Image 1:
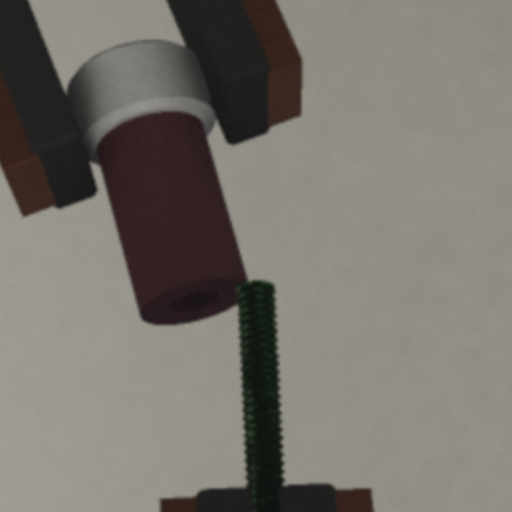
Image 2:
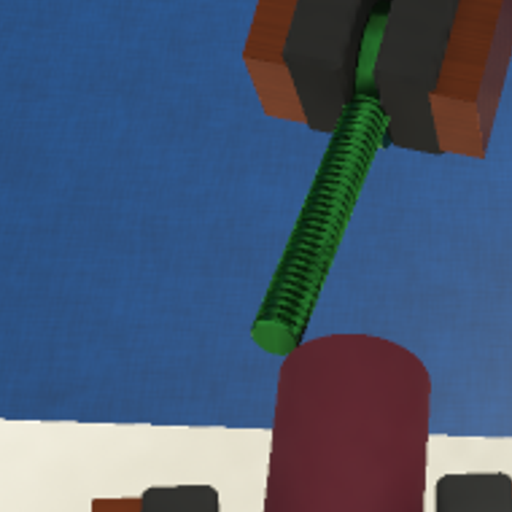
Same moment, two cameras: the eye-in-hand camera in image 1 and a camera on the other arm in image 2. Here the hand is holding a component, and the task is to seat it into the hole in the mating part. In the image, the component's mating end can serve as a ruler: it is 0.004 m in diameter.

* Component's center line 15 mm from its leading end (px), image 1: (263, 431)
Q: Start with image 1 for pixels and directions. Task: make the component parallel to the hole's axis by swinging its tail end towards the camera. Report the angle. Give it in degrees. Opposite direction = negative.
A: -2
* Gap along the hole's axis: 1.2 mm
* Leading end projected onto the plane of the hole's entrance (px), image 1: (253, 275)
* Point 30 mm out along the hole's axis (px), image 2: (378, 107)
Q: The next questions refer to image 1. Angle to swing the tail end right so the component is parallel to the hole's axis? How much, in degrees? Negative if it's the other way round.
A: 13
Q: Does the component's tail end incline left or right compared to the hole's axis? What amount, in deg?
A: 13° left
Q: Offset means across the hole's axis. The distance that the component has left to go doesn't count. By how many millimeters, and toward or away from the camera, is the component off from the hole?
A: 2.9 mm toward the camera.
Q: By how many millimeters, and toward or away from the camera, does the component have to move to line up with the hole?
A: 2.9 mm away from the camera.
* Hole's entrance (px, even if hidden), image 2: (354, 382)
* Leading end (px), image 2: (274, 339)
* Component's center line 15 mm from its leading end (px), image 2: (331, 198)
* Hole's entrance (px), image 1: (195, 302)
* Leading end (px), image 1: (256, 286)
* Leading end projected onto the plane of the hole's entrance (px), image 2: (272, 352)
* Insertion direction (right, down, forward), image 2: [-0.06, 0.80, -0.60]
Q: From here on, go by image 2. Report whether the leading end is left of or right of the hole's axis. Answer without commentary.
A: Left
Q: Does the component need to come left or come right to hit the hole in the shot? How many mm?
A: Right, 6.4 mm
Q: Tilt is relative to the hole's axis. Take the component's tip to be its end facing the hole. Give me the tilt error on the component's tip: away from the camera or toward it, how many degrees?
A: Away from the camera, 2°
